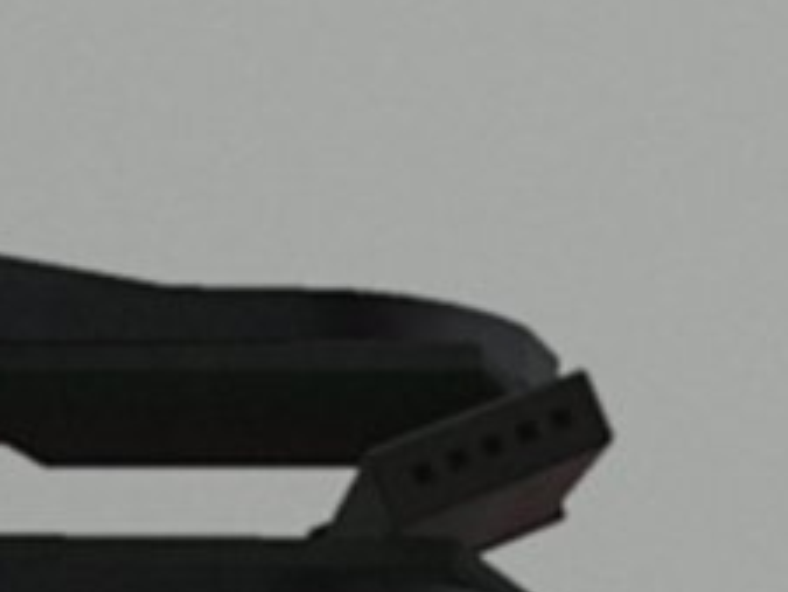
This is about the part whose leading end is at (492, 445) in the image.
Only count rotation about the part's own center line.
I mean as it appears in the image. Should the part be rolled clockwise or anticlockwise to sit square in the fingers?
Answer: Clockwise
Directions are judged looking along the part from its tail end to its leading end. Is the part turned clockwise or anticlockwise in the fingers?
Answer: Clockwise
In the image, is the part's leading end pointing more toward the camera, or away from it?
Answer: Toward
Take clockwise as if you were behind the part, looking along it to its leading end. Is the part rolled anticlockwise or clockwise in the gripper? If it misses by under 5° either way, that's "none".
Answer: Clockwise
